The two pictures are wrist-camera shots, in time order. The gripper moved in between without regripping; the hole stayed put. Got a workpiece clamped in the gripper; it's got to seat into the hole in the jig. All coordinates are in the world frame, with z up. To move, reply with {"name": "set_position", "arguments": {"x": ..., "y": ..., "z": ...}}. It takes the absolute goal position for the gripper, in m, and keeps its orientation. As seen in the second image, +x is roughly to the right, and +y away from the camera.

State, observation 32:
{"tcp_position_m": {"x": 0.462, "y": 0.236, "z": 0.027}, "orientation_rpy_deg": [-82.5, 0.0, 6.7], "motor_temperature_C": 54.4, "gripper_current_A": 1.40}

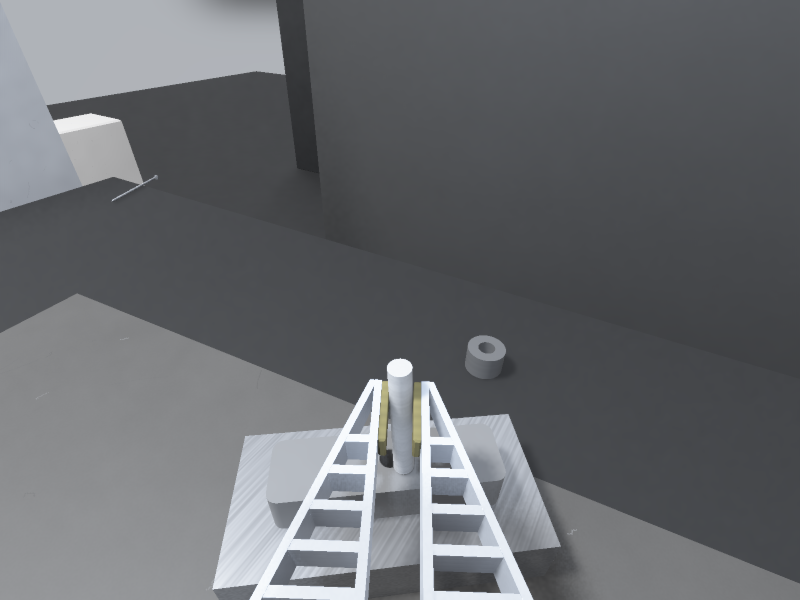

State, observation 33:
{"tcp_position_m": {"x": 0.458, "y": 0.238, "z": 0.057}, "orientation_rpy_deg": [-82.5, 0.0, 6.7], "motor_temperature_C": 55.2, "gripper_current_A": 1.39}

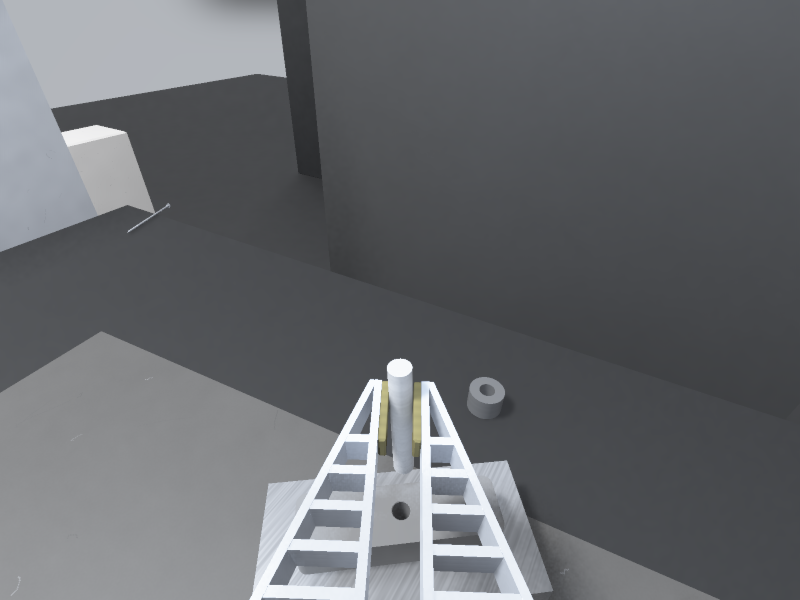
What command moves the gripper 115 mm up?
{"name": "set_position", "arguments": {"x": 0.458, "y": 0.238, "z": 0.172}}
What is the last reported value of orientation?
[-82.5, 0.0, 6.7]
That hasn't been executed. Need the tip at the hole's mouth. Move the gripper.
{"name": "set_position", "arguments": {"x": 0.458, "y": 0.239, "z": 0.026}}
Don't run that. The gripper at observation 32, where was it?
{"x": 0.462, "y": 0.236, "z": 0.027}
